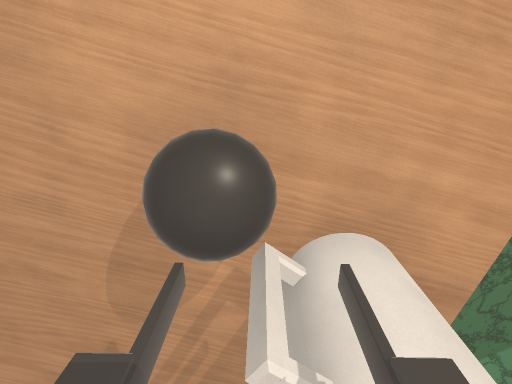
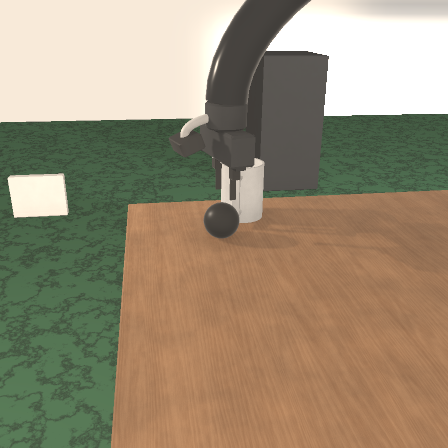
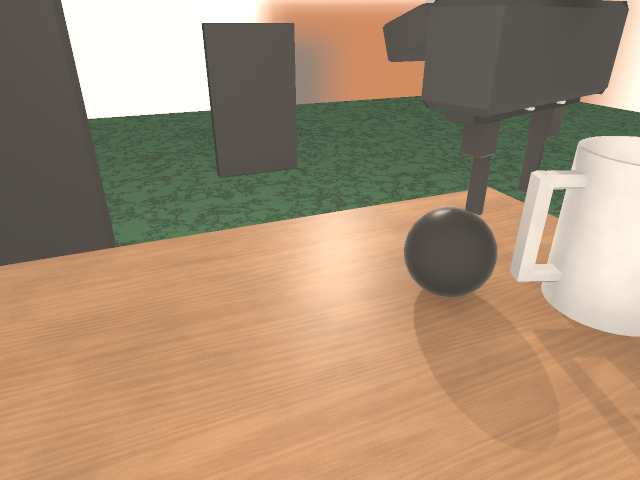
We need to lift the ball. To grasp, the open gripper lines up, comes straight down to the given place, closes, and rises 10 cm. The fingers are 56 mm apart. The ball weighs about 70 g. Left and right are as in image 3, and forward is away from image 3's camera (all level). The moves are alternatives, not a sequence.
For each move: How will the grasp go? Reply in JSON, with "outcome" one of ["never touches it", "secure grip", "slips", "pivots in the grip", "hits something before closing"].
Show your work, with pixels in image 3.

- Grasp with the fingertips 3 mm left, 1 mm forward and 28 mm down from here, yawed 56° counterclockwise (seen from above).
Open fingertips: (473, 222) and (507, 259)
Their height above the table: 39 mm
Way in: clear.
The fingers overlap it by 13 mm from their tips.
They meet a corner or a slope.
That's too steep for friction to hold.
Answer: {"outcome": "slips"}

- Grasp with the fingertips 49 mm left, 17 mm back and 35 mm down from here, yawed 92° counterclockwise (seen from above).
Open fingertips: (391, 247) and (461, 280)
Their height above the table: 31 mm
Way in: clear.
The fingers overlap it by 21 mm from their tips.
They meet a corner or a slope.
That's too steep for friction to hold.
Answer: {"outcome": "slips"}
